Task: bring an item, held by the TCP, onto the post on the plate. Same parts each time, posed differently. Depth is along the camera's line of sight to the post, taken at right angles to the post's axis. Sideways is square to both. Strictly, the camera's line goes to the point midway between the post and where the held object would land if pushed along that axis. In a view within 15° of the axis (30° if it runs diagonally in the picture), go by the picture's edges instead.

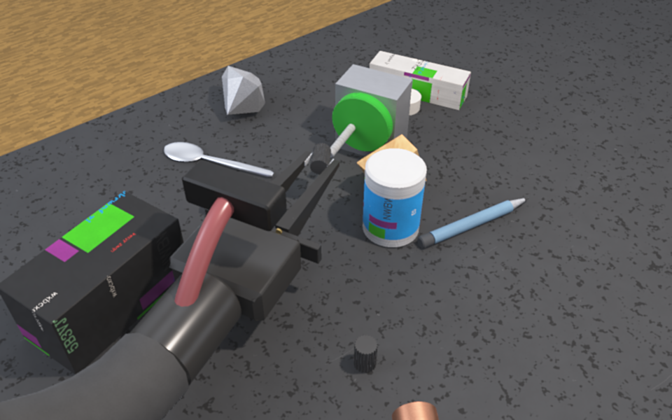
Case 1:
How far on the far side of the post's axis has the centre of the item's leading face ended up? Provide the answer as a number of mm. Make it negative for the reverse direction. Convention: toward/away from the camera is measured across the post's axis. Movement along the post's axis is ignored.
-5.5
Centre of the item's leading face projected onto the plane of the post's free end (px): (325, 145)

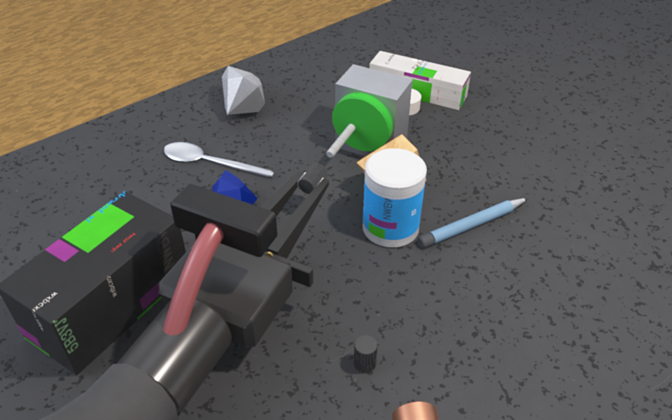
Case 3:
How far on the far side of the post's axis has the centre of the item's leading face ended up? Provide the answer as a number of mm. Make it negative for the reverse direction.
-2.5
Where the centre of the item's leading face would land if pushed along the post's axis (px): (332, 154)

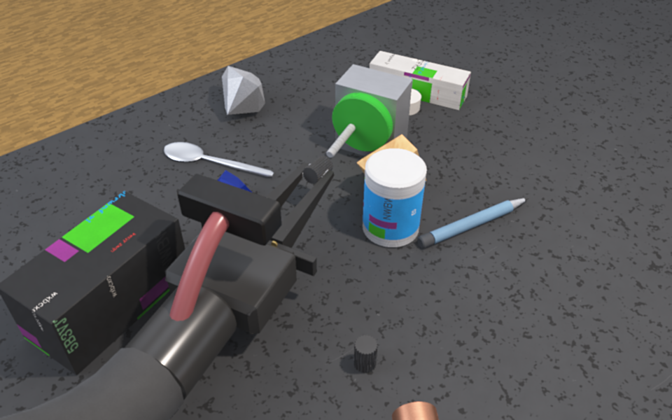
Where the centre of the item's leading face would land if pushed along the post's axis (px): (331, 155)
